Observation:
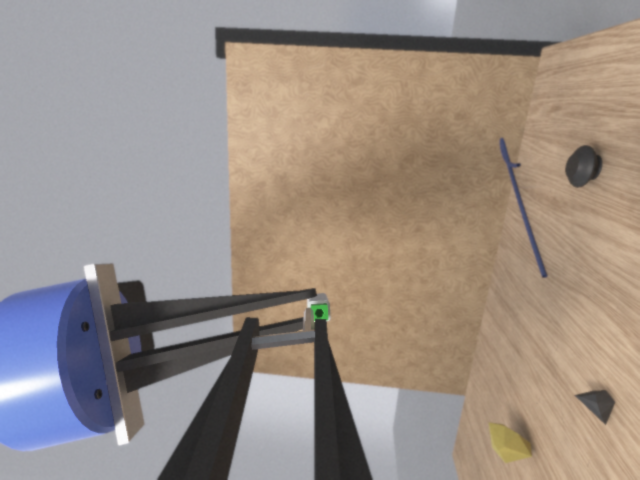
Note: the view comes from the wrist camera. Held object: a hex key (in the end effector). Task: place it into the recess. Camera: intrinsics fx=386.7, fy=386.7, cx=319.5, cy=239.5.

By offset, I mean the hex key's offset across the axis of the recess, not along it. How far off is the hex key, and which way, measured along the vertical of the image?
2.1 mm toward the top
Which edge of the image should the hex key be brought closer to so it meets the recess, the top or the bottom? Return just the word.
bottom
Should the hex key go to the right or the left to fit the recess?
It should go to the right.
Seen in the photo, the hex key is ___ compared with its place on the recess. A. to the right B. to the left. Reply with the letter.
B
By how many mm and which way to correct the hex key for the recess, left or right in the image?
5.3 mm right
